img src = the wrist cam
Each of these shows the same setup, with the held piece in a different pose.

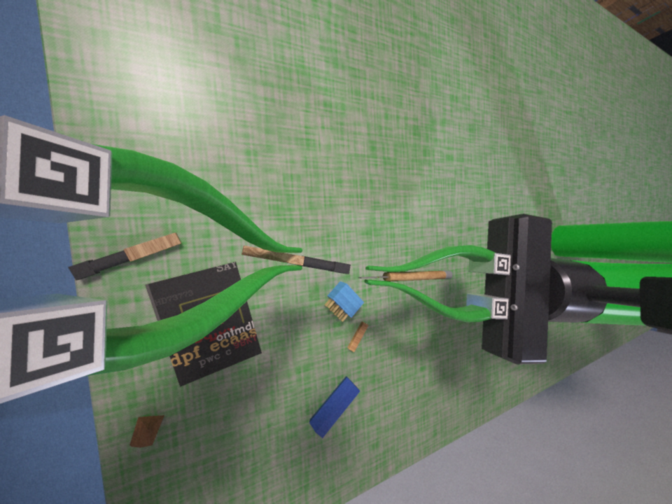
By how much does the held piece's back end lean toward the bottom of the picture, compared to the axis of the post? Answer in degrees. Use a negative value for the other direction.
-10
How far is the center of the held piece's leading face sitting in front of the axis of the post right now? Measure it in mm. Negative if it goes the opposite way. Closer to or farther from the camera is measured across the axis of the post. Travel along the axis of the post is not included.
-5.5
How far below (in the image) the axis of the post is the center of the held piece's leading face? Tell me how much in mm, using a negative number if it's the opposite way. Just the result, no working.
-6.7
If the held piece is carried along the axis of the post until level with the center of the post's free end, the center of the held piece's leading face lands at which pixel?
[355, 268]
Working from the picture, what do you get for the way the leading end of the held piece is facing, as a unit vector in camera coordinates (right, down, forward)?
[0.89, 0.19, 0.41]

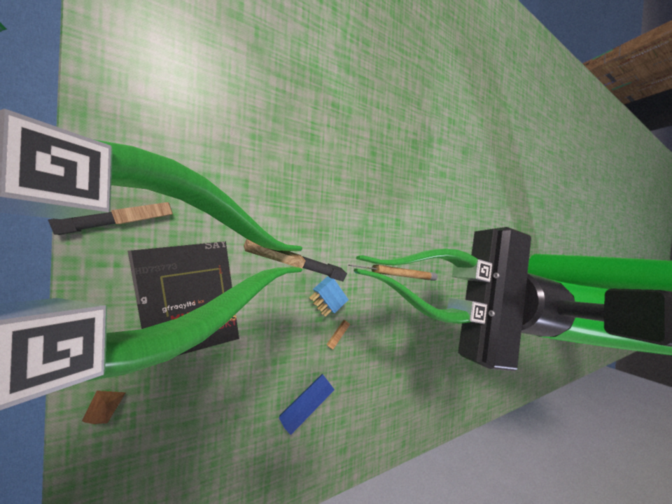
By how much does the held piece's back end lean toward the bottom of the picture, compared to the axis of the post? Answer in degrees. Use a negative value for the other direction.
-9
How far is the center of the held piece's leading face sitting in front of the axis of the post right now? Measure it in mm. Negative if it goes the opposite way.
-5.4
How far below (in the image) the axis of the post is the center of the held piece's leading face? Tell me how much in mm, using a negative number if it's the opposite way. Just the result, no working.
7.7
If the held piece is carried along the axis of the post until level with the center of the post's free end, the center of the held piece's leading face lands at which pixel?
[345, 274]
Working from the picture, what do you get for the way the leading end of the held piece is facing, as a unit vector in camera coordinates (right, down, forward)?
[0.80, 0.30, 0.52]

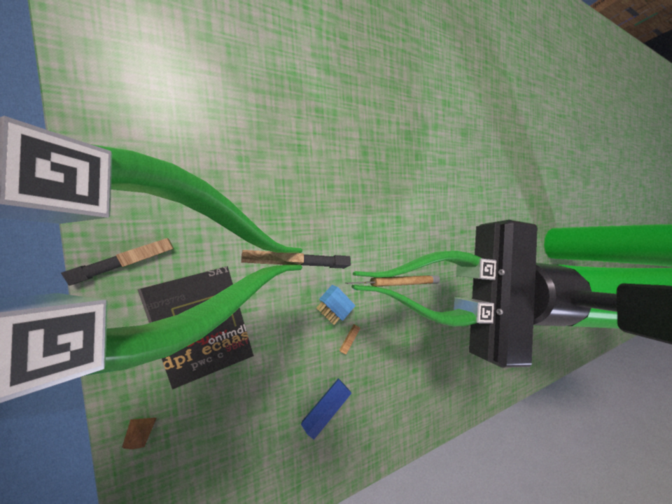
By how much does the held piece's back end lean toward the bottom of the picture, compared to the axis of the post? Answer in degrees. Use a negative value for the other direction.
-3
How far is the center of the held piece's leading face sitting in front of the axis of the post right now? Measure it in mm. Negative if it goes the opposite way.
2.8
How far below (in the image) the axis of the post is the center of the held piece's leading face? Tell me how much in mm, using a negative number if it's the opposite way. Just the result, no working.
-15.7
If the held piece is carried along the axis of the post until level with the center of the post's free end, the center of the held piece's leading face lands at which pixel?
[347, 262]
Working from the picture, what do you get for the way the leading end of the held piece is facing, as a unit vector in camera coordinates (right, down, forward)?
[0.91, 0.07, 0.42]

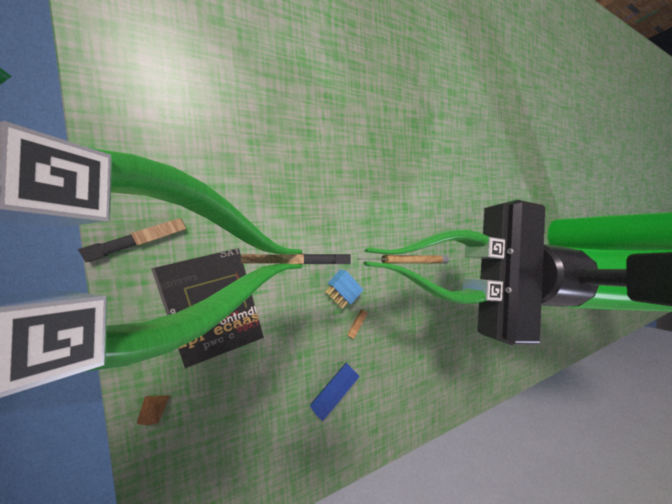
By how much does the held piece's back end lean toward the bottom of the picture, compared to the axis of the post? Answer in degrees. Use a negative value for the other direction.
0
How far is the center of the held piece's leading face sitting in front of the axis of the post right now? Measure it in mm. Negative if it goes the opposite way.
0.0
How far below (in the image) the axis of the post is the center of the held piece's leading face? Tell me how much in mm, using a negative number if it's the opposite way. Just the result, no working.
0.0
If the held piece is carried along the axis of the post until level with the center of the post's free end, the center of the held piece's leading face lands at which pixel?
[359, 259]
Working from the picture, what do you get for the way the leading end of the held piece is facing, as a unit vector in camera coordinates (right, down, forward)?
[0.91, 0.02, 0.42]

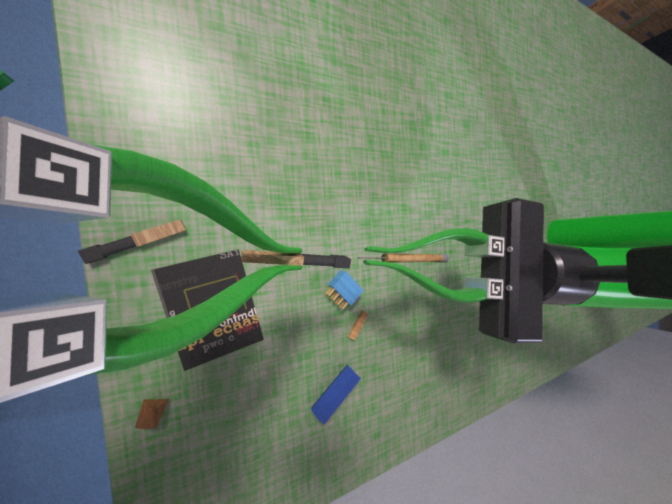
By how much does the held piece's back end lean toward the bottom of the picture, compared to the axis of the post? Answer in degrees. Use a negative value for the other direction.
-3
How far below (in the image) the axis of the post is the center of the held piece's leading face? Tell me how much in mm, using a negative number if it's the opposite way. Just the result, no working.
3.0
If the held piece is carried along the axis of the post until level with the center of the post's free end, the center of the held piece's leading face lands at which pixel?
[358, 261]
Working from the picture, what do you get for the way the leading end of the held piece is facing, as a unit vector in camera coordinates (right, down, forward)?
[0.91, 0.07, 0.41]

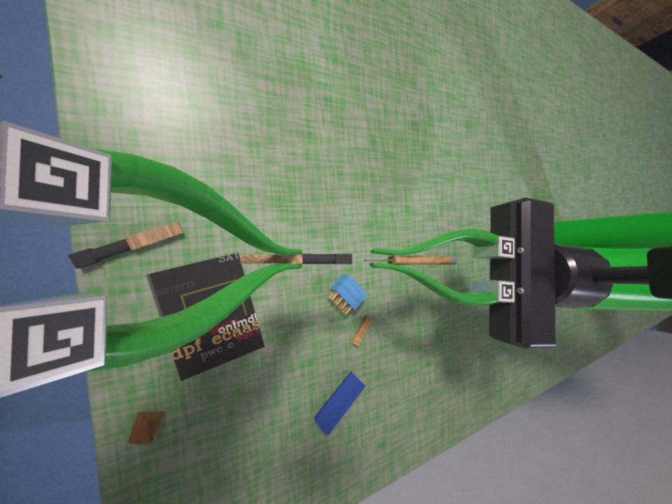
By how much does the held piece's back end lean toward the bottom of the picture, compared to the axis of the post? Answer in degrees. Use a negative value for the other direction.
0
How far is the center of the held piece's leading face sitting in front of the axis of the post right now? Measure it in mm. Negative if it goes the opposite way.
-4.0
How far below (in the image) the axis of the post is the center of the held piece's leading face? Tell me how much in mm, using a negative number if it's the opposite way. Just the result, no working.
-0.9
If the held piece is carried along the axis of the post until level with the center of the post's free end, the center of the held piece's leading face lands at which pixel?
[362, 259]
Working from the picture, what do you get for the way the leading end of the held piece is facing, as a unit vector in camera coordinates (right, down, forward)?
[0.96, 0.01, 0.29]

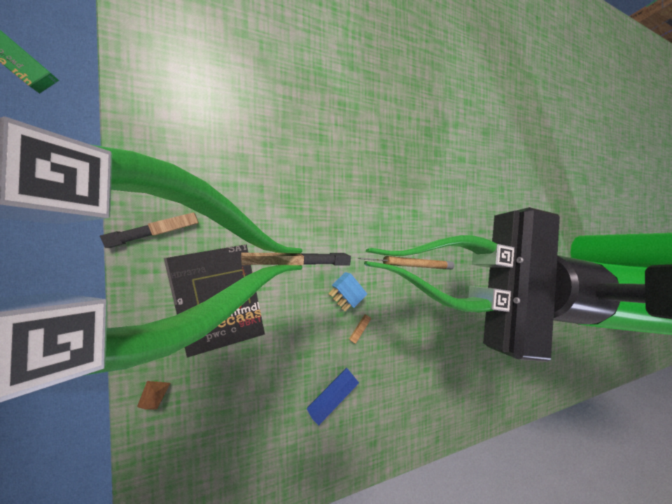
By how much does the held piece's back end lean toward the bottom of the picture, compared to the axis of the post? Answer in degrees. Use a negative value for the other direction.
4
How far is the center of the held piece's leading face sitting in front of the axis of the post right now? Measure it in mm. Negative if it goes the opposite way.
0.9
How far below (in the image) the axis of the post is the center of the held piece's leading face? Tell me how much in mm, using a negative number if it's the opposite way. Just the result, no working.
1.2
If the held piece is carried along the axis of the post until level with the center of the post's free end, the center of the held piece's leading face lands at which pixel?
[359, 259]
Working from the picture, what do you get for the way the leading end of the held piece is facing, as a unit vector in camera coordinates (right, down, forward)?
[0.91, 0.02, 0.42]

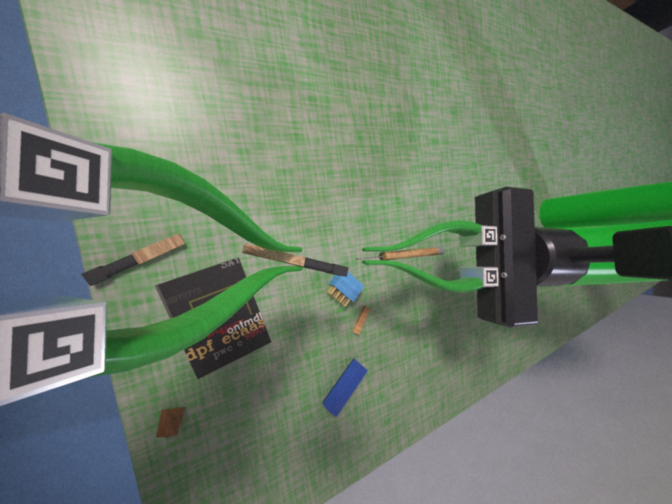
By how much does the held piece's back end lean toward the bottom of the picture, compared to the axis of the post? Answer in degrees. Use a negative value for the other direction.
-17
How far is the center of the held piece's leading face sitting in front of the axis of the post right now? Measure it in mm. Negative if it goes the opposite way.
0.2
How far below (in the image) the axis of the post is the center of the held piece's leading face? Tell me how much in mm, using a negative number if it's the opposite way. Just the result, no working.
8.7
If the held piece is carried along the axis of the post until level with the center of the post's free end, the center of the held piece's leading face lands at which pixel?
[358, 269]
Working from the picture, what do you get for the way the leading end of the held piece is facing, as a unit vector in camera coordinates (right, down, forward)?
[0.84, 0.23, 0.49]
